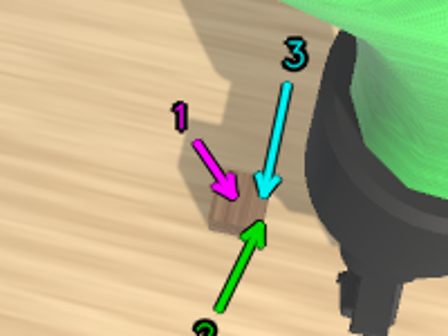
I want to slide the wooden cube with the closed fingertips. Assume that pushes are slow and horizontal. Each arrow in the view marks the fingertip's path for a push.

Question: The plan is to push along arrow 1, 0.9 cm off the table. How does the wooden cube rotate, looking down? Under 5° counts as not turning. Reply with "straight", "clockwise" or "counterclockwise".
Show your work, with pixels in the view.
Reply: The push goes from (197, 143) to (233, 196).
In the view, it goes mostly down.
The center of mass is at (240, 204).
The push's line passes through the center of mass.
Pushing down, through the center of mass, slides it with almost no turn.
Answer: straight
